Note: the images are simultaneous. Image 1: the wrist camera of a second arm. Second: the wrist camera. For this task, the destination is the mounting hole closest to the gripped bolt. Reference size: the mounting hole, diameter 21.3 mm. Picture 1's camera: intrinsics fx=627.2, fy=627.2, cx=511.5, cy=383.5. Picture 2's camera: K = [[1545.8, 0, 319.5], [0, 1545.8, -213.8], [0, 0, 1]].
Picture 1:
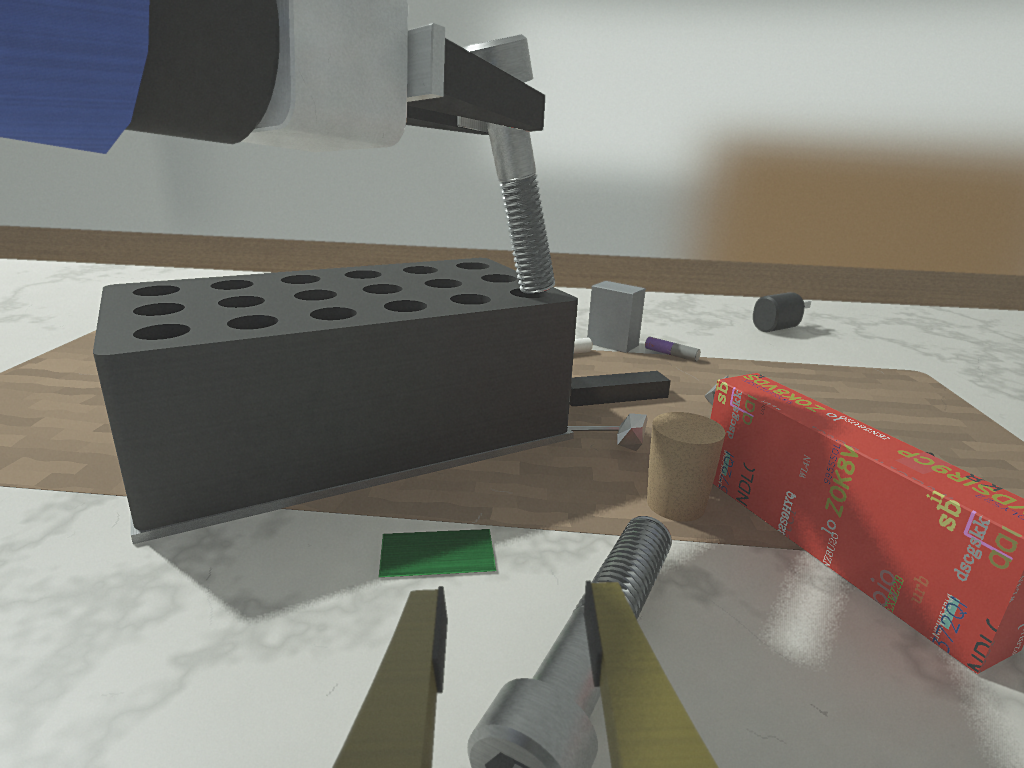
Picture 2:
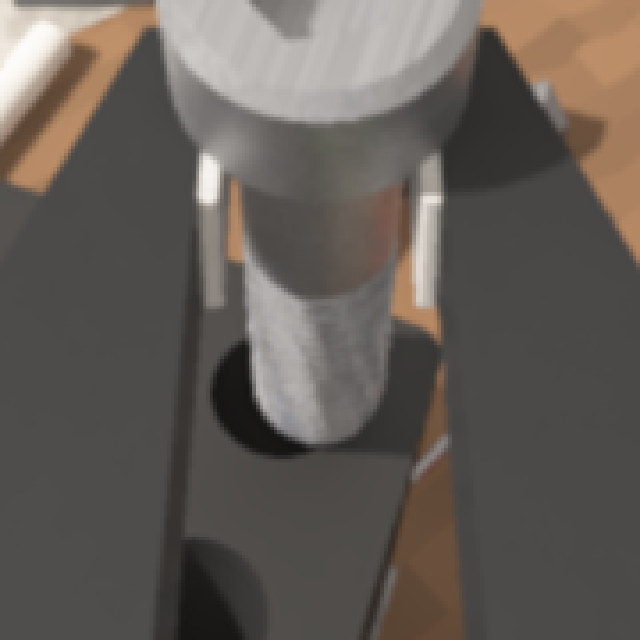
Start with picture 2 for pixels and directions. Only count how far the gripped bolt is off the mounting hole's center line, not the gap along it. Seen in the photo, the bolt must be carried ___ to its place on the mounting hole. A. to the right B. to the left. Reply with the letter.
B
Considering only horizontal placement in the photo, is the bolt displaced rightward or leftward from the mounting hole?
It's displaced rightward.
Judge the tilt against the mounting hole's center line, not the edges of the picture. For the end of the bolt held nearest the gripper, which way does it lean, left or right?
left
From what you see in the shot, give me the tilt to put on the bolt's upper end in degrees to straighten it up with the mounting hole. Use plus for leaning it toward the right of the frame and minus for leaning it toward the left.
3°
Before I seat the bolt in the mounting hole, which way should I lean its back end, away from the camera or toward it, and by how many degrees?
Away from the camera, by 14 degrees.
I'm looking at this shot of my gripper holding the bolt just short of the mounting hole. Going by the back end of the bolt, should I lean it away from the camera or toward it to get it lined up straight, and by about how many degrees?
Away from the camera, 14°
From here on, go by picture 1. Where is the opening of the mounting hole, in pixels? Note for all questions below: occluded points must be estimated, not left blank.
(529, 292)
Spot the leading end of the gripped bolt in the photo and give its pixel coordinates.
(537, 287)
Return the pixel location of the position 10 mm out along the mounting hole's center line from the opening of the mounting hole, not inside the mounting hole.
(530, 274)
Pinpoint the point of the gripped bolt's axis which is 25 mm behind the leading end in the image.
(529, 242)
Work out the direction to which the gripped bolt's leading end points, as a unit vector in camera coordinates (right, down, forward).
[0.19, 0.85, 0.48]
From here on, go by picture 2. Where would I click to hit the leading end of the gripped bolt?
(319, 379)
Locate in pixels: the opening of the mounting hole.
(279, 392)
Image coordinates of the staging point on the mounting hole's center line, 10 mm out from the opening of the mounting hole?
(284, 355)
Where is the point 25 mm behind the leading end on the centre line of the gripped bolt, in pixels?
(319, 321)
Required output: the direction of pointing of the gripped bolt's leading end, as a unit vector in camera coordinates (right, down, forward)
[0.00, 0.63, 0.78]
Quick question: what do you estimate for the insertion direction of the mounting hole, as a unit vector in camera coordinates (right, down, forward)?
[-0.10, 0.79, 0.60]
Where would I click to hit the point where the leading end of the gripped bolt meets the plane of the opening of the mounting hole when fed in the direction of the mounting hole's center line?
(317, 395)
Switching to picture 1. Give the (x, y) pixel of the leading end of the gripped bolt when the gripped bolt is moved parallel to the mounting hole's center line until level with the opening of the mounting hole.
(537, 295)
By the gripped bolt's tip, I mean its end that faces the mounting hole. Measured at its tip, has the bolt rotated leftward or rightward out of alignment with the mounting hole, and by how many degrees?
Rightward, 13°
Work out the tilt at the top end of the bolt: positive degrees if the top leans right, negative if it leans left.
-13°
